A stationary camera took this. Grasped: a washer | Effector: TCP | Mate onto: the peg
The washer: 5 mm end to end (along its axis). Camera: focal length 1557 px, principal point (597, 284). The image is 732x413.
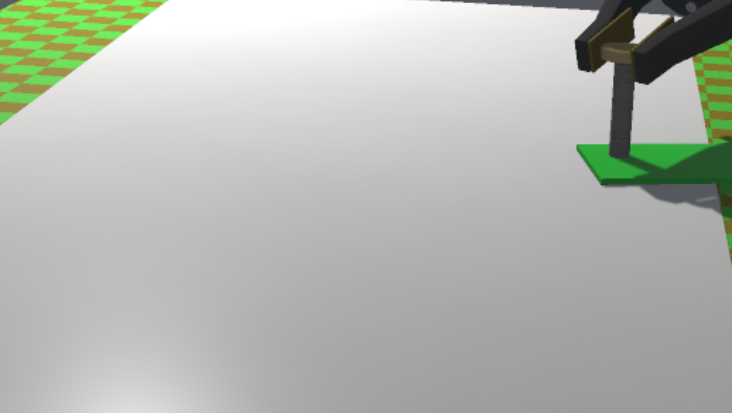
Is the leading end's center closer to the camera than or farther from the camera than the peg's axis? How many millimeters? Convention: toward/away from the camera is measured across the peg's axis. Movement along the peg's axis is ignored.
Unclear from this view: probably between 9.0 mm closer and 2.0 mm farther. I'd look again from closer, or from another side.
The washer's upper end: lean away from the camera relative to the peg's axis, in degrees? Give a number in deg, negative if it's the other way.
0
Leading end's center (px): (624, 58)
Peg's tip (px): (625, 63)
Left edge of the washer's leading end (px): (600, 57)
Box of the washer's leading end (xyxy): [601, 53, 647, 64]
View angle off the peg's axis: 76°
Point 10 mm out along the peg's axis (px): (626, 39)
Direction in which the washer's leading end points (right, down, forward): [-0.06, 0.93, 0.37]
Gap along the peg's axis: 2.0 mm
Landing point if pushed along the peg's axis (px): (623, 63)
